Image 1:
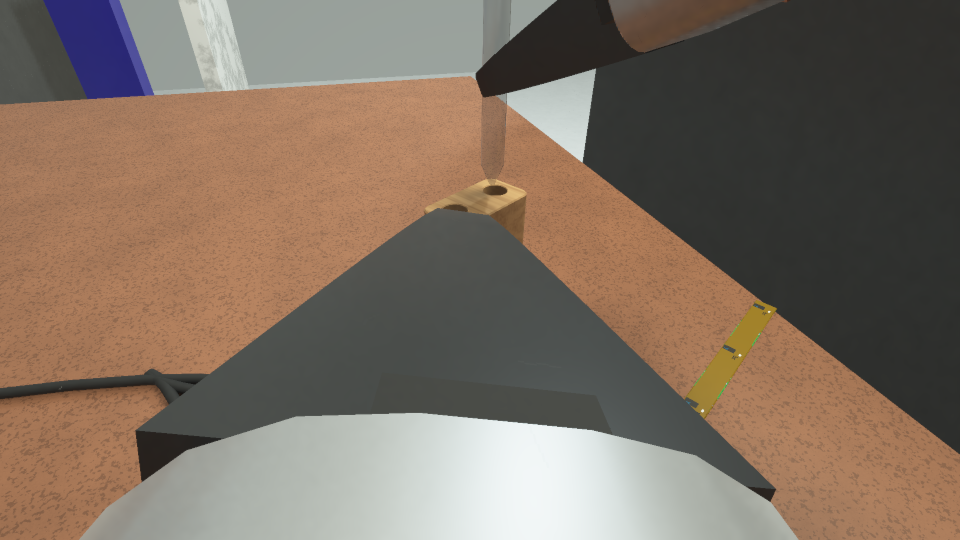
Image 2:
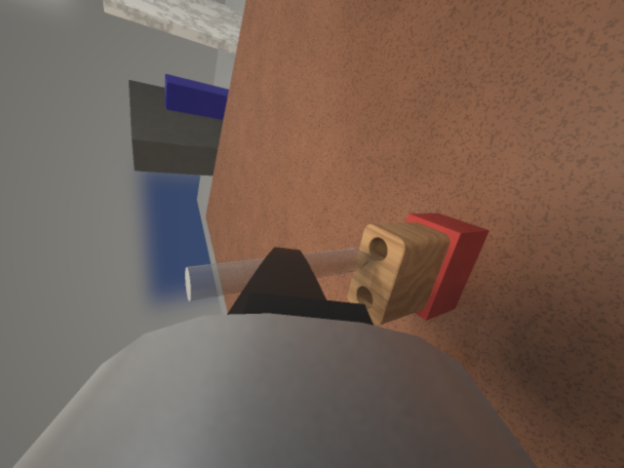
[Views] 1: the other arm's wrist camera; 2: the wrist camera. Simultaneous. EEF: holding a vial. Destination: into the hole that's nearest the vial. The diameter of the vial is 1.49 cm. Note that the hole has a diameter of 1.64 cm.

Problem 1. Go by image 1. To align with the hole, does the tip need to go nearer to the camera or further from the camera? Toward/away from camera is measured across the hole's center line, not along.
Further
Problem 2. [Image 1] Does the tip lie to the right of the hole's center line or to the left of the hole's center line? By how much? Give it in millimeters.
Left, 2 mm
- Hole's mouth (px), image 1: [495, 189]
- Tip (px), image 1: [491, 183]
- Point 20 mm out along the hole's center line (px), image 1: [496, 161]
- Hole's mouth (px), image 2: [377, 249]
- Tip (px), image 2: [369, 257]
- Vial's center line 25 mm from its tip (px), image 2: [341, 261]
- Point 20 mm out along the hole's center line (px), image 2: [355, 252]
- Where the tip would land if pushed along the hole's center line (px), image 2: [376, 256]
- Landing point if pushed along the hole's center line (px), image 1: [491, 192]
